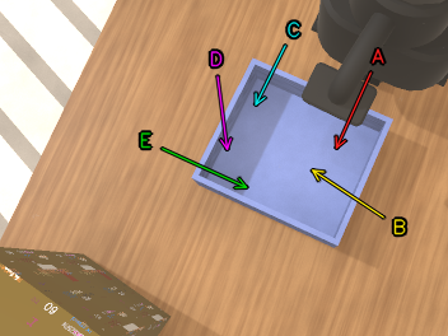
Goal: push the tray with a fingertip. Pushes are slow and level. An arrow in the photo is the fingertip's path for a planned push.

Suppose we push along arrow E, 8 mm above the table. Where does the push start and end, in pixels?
From (162, 148) to (246, 187)

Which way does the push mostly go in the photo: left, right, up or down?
right

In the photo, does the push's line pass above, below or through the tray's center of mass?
Below it

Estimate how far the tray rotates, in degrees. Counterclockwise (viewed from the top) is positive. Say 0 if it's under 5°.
23
